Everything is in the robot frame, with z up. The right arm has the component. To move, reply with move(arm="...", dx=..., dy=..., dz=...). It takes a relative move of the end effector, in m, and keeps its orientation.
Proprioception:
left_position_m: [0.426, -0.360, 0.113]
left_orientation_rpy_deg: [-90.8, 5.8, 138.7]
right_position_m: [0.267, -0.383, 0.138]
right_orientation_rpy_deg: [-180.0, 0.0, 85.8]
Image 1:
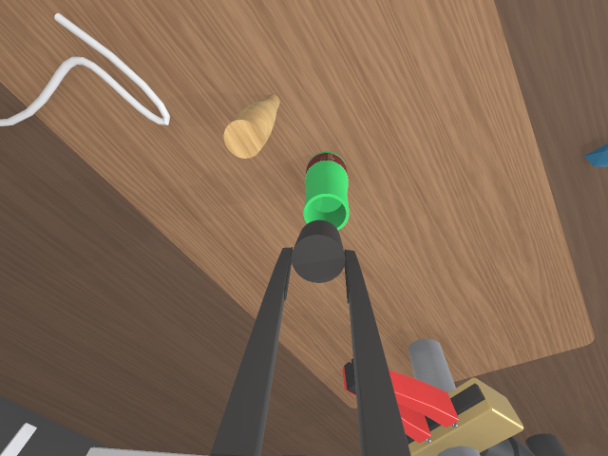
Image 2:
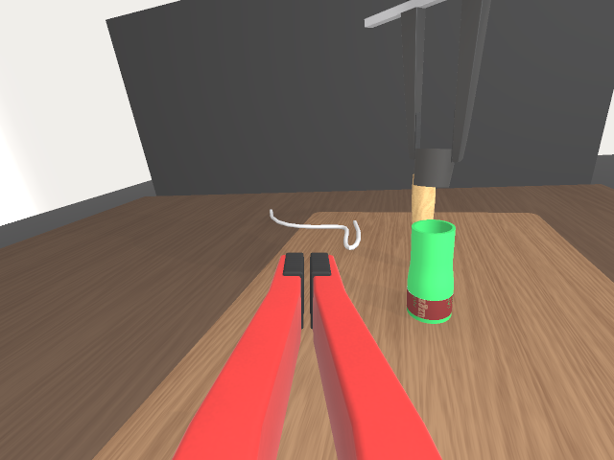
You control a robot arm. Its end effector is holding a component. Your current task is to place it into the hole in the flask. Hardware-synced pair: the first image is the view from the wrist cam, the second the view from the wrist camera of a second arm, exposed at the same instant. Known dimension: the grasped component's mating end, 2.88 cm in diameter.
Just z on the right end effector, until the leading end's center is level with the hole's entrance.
move(arm="right", dx=0.000, dy=0.000, dz=-0.034)

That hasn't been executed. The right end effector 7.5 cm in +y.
move(arm="right", dx=0.000, dy=0.075, dz=0.000)
